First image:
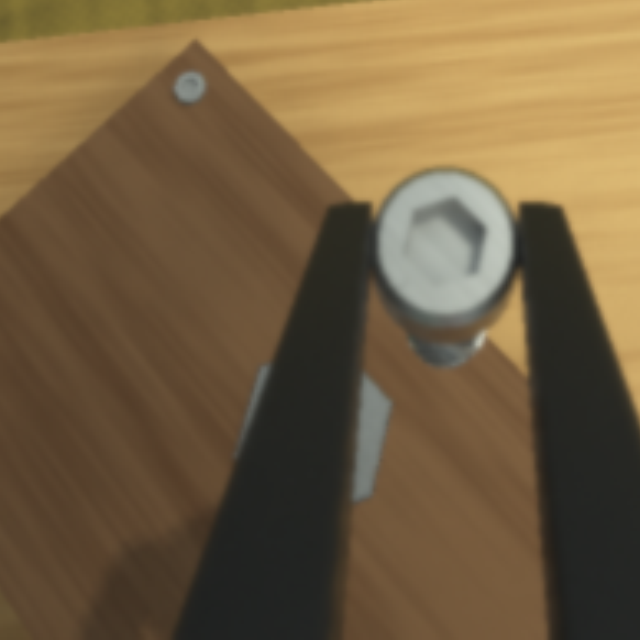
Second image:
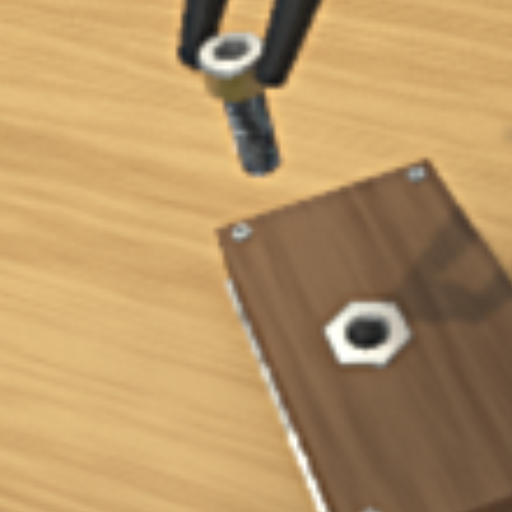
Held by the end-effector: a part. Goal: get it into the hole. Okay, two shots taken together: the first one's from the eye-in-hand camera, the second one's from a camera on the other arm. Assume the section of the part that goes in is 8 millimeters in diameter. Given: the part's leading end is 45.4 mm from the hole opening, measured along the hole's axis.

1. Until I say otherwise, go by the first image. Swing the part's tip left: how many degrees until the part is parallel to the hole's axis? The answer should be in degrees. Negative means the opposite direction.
-1
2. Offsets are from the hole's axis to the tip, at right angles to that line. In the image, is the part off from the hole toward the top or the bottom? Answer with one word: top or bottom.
top
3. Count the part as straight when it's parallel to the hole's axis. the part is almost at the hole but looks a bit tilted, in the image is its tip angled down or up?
its tip is angled down.
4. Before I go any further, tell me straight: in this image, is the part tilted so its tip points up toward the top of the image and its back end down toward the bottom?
No
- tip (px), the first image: [445, 323]
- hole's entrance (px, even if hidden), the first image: [313, 428]
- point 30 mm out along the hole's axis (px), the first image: [286, 380]
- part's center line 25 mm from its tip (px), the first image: [445, 244]
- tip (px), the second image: [261, 164]
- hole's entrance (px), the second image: [367, 331]
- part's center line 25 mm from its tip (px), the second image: [232, 54]
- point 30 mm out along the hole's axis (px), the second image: [353, 235]
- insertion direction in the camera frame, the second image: [0.09, 0.63, 0.77]
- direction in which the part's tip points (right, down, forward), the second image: [0.11, 0.62, 0.78]
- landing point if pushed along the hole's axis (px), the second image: [297, 317]
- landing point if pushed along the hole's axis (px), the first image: [450, 407]
